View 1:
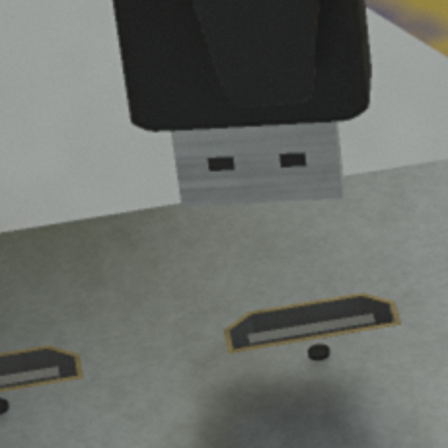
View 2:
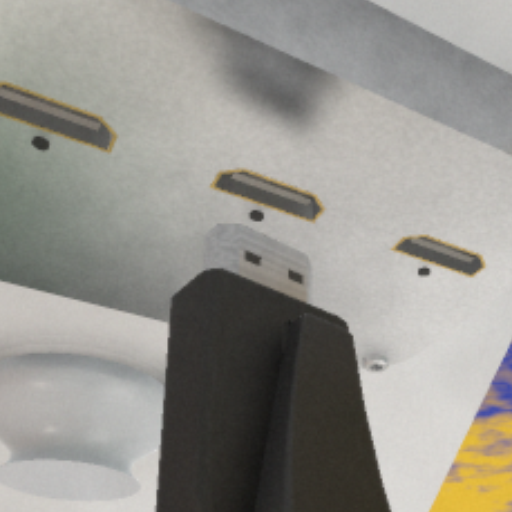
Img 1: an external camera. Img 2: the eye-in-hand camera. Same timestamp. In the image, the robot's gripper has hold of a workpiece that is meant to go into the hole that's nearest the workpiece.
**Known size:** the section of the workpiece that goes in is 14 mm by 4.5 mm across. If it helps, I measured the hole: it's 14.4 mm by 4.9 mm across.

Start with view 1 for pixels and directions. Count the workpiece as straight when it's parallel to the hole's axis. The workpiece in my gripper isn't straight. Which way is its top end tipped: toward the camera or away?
Away from the camera.
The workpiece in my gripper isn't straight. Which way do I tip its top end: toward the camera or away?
Toward the camera.
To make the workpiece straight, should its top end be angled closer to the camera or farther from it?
It should be angled closer to the camera.
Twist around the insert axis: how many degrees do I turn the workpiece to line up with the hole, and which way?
10.9°, counterclockwise
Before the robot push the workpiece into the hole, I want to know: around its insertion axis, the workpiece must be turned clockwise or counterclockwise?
Counterclockwise
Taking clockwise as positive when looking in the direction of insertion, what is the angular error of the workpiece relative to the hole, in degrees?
10.9°
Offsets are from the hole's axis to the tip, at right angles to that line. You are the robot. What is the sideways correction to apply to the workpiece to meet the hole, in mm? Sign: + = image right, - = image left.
+2.5 mm
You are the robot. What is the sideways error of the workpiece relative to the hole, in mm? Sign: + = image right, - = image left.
-2.5 mm
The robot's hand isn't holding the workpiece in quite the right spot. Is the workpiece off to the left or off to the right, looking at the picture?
It's off to the left.
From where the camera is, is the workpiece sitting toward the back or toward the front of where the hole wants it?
back
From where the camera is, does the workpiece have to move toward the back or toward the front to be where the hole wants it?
front
